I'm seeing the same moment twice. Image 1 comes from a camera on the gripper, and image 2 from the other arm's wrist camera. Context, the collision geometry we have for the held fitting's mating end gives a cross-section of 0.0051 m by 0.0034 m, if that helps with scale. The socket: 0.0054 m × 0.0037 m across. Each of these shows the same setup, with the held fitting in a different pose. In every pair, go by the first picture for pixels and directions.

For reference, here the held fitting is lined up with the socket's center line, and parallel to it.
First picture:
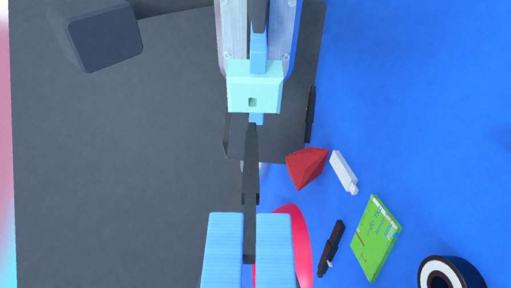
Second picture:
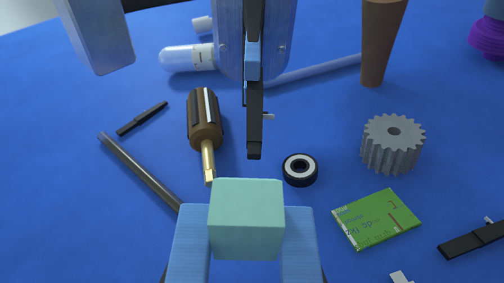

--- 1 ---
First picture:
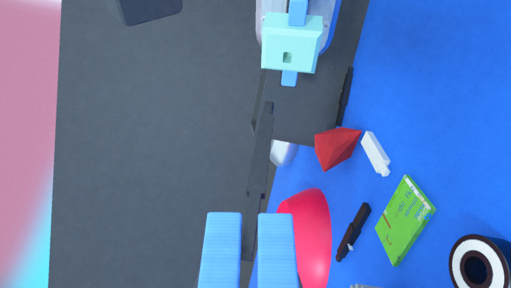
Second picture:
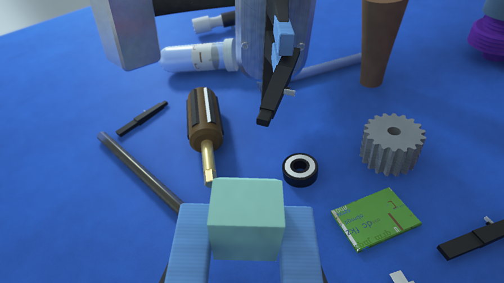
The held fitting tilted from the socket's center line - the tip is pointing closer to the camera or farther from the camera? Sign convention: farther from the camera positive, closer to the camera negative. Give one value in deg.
-17
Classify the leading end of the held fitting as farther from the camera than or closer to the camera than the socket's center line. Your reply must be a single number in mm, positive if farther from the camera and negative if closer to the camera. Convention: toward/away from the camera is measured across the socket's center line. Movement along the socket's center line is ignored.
+3.1
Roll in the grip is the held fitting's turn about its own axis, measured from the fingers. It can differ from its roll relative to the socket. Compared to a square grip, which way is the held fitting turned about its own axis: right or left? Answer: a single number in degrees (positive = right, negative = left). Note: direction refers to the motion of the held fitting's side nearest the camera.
-3
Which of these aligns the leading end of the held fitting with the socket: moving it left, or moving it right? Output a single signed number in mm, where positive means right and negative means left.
+4.4
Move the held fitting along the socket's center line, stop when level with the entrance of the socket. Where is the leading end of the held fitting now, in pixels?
[276, 62]

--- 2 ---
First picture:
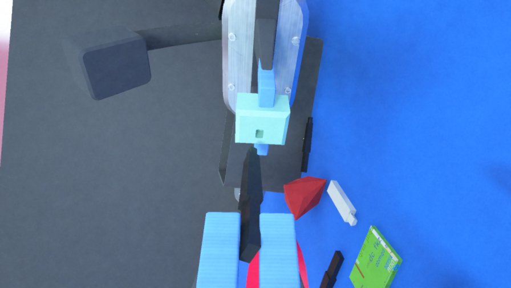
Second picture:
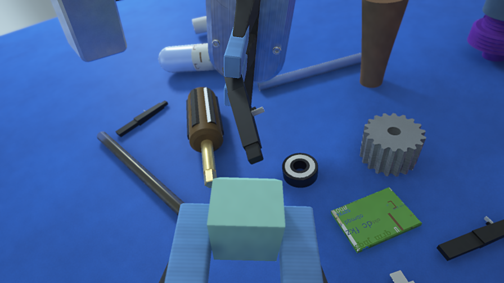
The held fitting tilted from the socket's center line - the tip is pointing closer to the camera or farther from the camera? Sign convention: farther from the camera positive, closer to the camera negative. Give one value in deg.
+13
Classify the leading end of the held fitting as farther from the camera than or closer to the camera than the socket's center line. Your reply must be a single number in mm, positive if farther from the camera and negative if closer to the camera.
+0.3
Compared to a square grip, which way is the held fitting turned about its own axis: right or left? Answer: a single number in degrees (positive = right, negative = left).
+24
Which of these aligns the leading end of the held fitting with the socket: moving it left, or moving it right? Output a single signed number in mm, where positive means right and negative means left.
+3.6
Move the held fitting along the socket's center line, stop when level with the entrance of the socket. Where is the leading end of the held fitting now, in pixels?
[251, 134]

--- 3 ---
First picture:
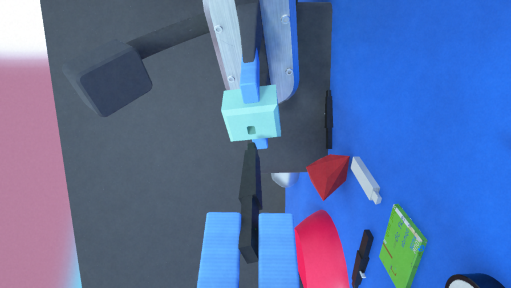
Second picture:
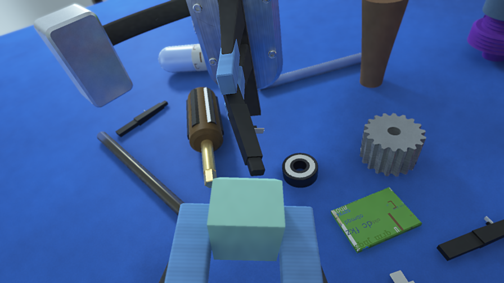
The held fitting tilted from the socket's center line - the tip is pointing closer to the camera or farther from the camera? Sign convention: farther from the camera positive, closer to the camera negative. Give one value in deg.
+15
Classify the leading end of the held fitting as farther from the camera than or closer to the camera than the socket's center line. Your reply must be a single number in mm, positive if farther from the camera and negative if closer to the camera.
+1.3
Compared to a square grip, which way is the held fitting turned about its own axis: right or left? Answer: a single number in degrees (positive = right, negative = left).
-20
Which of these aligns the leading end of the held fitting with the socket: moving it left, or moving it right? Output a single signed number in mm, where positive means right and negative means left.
-0.7
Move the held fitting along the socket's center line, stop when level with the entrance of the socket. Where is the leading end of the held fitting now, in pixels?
[252, 132]
